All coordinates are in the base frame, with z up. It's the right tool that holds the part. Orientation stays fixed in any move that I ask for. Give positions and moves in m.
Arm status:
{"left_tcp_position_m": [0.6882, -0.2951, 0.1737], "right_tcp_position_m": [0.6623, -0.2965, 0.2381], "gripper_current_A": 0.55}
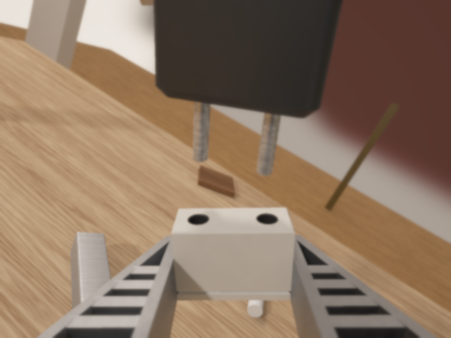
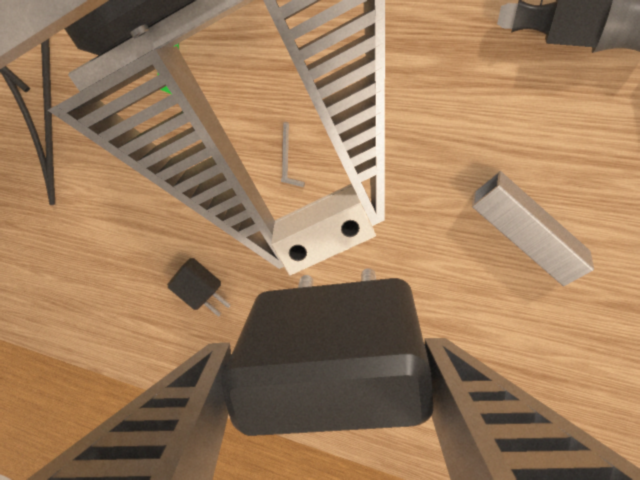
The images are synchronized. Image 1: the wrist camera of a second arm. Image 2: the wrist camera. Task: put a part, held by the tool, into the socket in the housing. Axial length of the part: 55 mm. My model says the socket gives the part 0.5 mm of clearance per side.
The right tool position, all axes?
[0.6623, -0.2965, 0.2381]
